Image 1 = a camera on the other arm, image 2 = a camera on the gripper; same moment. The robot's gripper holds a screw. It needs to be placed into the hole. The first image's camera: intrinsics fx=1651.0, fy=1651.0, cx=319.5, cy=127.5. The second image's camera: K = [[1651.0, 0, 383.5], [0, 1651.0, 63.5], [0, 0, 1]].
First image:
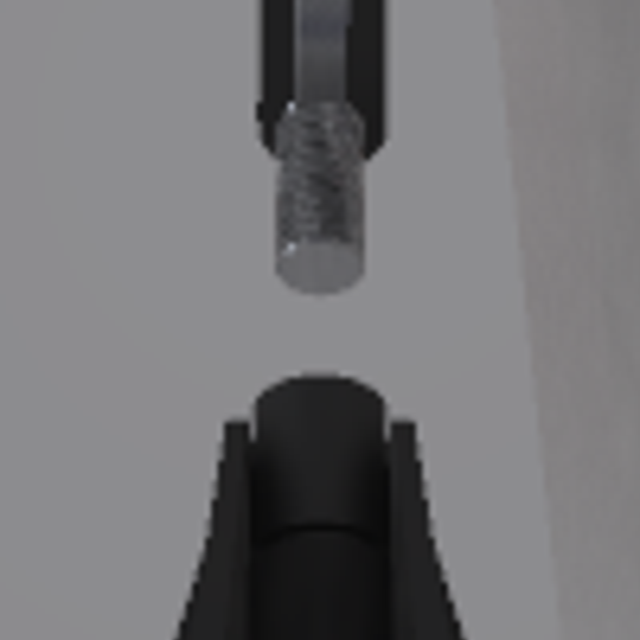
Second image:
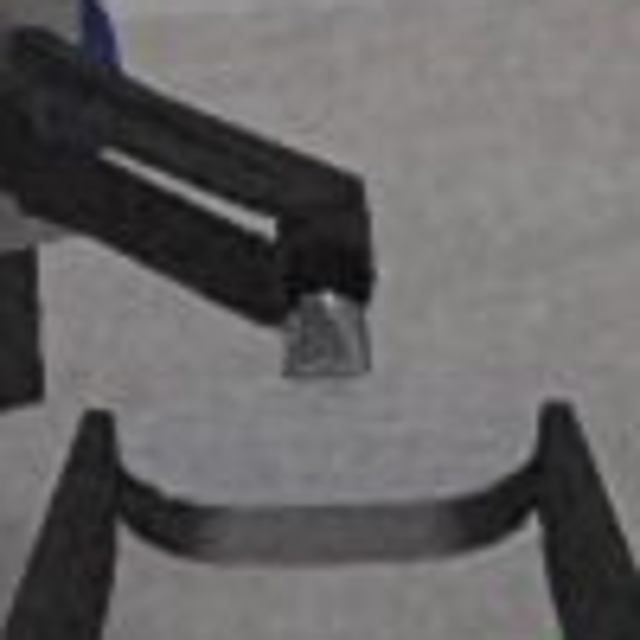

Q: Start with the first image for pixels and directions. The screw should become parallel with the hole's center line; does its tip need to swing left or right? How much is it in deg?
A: 0°
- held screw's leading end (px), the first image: x=320, y=270
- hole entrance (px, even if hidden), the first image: x=319, y=412
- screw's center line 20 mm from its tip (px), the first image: x=320, y=135
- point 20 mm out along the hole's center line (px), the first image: x=319, y=257
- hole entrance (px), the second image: x=324, y=278
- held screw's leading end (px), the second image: x=326, y=330
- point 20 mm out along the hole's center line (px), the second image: x=324, y=335
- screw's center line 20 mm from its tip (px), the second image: x=327, y=399
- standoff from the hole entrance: 18 mm
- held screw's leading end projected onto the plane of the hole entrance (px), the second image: x=326, y=278
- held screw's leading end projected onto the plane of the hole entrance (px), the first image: x=320, y=414
